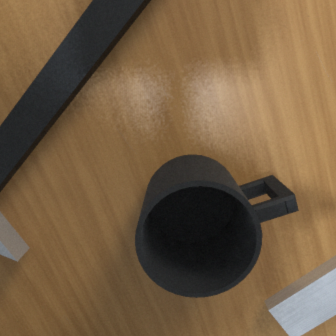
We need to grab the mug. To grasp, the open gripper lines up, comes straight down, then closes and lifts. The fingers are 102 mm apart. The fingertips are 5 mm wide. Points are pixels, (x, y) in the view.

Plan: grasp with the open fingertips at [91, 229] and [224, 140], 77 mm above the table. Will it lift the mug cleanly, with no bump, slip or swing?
No
